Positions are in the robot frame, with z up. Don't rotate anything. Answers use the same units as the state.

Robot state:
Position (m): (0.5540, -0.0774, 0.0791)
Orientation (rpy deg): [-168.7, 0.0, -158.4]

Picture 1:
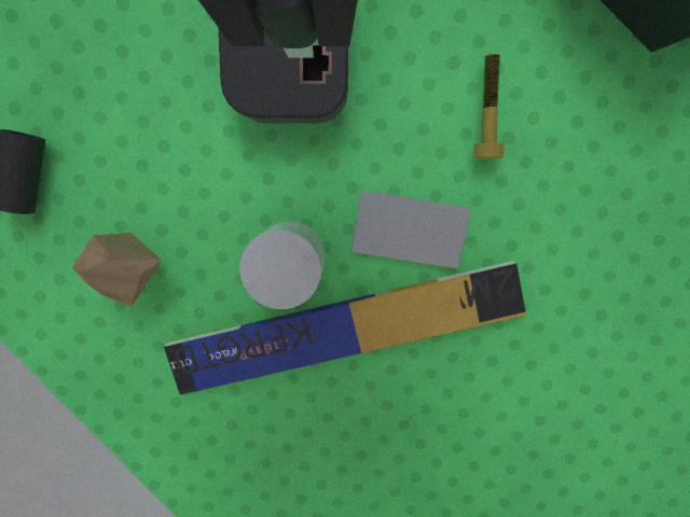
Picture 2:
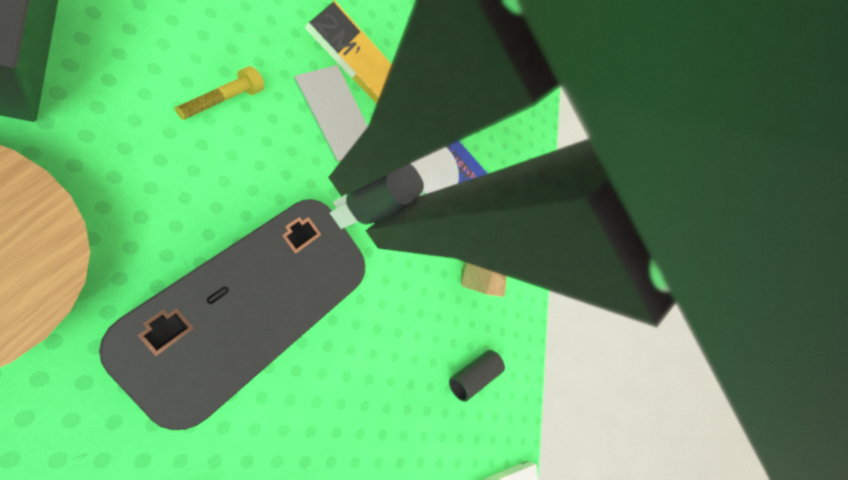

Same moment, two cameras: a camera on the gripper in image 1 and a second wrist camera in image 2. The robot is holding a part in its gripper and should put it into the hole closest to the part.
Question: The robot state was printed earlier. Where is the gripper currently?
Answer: (0.5540, -0.0774, 0.0791)
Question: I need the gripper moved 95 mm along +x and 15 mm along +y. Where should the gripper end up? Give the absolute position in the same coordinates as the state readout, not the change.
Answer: (0.6490, -0.0624, 0.0791)
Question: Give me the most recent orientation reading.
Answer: [-168.7, 0.0, -158.4]
